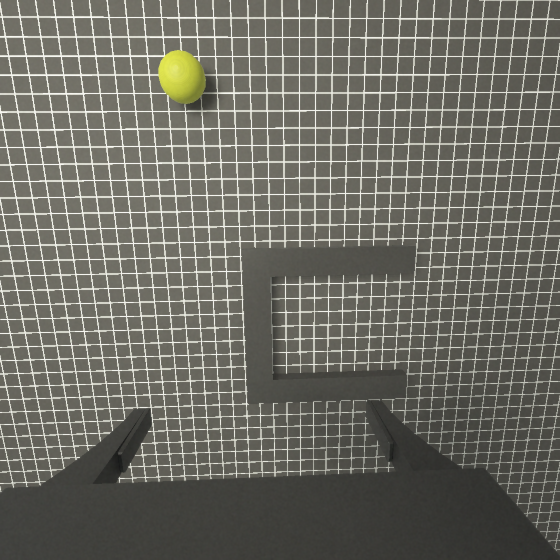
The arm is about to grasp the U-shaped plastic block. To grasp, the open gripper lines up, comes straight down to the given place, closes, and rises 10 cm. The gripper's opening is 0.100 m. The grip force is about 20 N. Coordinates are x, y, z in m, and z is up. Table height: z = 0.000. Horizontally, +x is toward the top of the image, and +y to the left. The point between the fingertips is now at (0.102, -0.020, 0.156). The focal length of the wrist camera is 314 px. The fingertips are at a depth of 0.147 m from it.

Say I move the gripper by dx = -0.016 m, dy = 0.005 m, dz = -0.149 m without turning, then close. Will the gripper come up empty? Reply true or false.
false

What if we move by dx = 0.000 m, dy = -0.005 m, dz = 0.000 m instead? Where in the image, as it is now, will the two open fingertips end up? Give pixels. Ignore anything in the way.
(162, 415) and (376, 407)

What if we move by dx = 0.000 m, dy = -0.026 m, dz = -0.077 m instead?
(228, 347) and (368, 343)

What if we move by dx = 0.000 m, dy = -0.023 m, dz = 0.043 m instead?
(175, 493) and (469, 480)

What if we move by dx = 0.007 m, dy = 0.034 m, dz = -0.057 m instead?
(129, 350) and (287, 346)
